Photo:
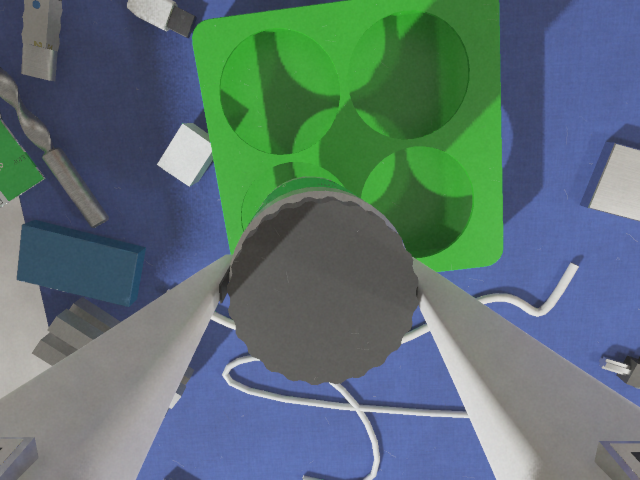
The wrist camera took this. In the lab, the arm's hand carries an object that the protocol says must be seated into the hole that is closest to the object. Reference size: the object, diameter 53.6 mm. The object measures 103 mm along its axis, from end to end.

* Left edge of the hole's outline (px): (241, 218)
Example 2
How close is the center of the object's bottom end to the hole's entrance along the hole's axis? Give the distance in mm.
Unclear when looking along the axis: roughly 21 to 47 mm. A side view would help.
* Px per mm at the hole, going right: 1.8
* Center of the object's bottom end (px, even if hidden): (310, 231)
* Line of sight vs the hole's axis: 13°
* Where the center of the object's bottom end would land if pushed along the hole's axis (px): (311, 219)
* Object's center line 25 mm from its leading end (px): (312, 241)
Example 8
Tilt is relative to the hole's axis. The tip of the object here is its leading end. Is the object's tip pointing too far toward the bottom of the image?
Yes
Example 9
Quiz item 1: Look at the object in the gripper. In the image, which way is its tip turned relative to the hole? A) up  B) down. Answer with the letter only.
B
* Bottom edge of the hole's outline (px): (297, 271)
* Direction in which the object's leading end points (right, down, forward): [-0.06, -0.18, 0.98]
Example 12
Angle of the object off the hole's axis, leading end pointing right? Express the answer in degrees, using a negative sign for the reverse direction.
-3
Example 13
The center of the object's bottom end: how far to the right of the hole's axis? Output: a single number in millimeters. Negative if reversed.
7.5
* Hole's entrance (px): (297, 218)
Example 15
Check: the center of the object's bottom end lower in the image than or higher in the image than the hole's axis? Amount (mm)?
0.3 mm lower
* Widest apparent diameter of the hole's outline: 113 px
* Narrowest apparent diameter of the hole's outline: 109 px
